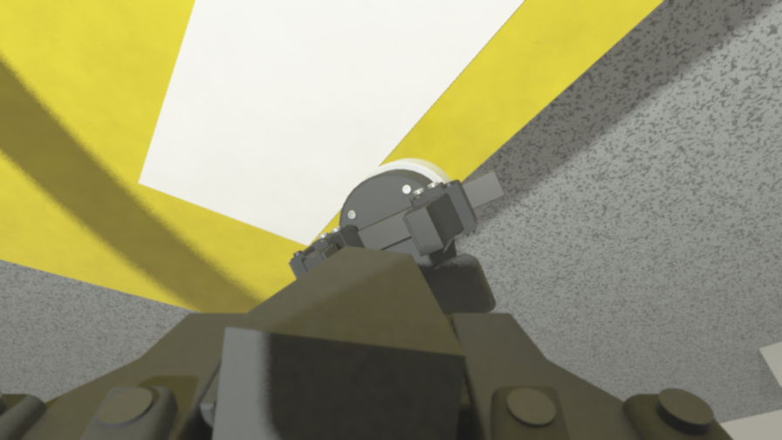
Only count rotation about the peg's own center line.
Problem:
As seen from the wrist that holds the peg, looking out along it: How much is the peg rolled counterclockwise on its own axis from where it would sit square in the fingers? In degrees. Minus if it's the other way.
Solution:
-7

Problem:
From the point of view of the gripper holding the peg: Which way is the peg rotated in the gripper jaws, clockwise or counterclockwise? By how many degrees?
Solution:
Clockwise, 7°

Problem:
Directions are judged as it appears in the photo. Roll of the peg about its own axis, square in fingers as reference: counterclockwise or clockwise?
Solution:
Clockwise
